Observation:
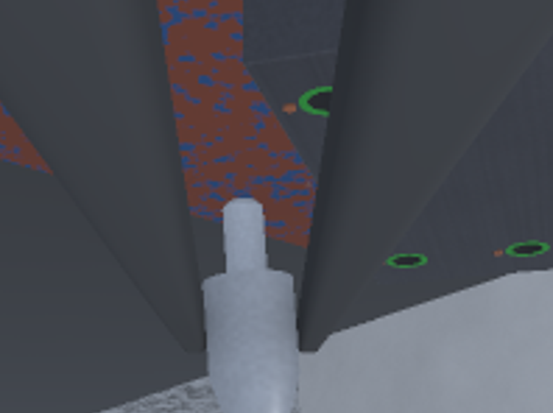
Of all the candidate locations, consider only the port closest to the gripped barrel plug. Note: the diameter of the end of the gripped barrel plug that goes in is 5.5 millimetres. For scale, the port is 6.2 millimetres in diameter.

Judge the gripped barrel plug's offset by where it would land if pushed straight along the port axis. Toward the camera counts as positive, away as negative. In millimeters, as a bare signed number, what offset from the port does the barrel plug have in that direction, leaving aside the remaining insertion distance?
7
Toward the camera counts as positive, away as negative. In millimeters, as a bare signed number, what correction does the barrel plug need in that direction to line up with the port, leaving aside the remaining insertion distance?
-7
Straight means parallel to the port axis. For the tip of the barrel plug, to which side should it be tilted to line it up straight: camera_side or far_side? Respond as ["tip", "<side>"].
["tip", "far_side"]
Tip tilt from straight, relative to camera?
4° toward the camera.
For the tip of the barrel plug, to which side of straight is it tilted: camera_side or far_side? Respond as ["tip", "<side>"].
["tip", "camera_side"]
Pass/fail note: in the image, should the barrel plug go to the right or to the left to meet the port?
To the right
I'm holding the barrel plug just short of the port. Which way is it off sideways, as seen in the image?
Left.
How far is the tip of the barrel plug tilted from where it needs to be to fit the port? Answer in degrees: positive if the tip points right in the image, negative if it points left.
-4°
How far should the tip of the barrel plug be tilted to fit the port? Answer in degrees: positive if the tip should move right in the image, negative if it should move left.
+4°
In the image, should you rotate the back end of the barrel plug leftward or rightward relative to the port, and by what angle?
Leftward, 4°
